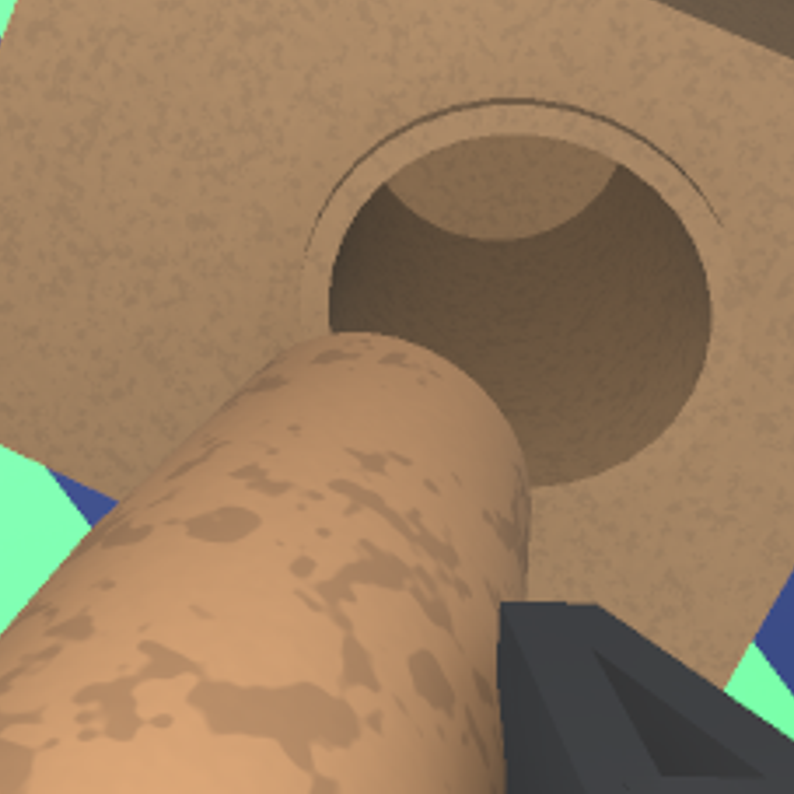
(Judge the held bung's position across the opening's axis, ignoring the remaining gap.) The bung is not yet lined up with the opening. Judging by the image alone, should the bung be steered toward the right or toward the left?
Toward the right
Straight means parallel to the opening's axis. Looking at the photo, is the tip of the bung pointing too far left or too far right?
It's pointing too far right.
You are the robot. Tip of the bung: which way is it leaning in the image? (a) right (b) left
a
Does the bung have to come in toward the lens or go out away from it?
in
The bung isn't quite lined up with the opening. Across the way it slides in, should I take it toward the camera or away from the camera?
toward
